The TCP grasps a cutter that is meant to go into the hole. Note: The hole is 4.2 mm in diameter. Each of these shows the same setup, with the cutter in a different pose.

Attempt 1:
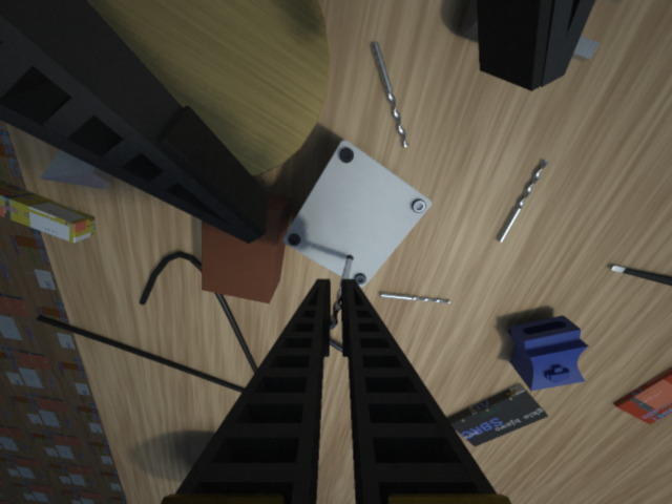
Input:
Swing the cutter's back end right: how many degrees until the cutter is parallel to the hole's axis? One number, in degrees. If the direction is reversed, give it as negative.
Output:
8

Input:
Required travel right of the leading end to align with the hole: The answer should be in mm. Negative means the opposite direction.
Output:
0.2
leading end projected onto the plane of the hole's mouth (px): (349, 258)

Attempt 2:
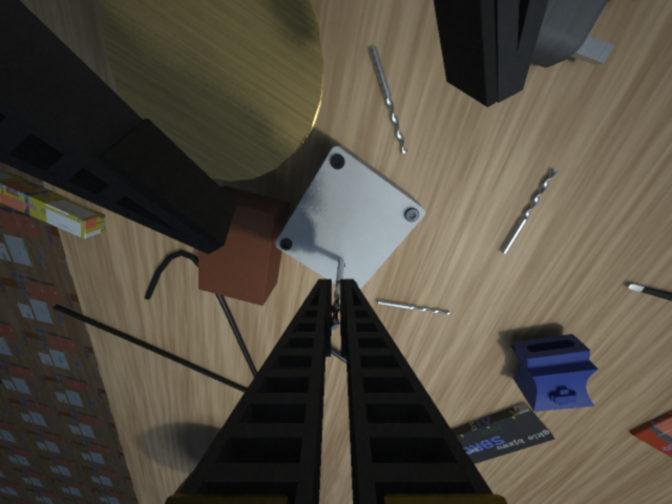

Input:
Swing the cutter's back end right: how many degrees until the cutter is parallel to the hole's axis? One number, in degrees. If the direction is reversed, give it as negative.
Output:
-2

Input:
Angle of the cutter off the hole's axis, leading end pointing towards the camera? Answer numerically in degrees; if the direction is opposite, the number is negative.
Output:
0
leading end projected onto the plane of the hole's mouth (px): (341, 260)
